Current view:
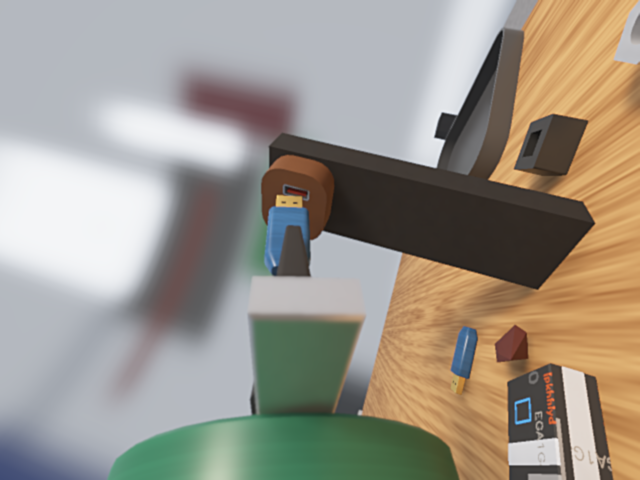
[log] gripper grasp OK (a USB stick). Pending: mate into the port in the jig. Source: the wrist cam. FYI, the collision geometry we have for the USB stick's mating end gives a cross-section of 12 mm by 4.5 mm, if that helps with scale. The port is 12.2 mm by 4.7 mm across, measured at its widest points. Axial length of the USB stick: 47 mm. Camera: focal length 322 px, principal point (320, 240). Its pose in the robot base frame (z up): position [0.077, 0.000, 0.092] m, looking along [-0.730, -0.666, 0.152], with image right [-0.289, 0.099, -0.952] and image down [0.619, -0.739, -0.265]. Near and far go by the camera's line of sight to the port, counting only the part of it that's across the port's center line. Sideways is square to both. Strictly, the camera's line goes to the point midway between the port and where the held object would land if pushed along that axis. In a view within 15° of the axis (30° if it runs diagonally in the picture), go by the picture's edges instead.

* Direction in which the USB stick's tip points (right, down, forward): [-0.05, -0.67, 0.74]
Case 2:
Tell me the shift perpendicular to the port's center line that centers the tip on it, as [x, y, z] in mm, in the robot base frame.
[0.0, 0.0, -0.8]
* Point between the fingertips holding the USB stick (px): (292, 249)
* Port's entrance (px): (296, 192)
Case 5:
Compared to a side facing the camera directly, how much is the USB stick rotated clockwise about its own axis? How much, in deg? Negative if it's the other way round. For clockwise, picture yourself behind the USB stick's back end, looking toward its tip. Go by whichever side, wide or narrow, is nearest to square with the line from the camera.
+1
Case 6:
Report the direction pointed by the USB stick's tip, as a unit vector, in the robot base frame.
[-0.94, 0.00, 0.34]
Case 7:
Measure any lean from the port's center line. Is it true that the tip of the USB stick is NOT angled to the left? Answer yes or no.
no
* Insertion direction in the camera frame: [0.29, -0.62, 0.73]
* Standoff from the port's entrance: 7 mm
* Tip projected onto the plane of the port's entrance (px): (294, 192)
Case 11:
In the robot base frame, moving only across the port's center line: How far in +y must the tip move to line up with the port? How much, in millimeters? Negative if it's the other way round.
0
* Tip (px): (289, 199)
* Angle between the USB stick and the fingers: 0 degrees
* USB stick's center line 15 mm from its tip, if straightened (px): (277, 217)
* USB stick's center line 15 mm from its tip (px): (288, 219)
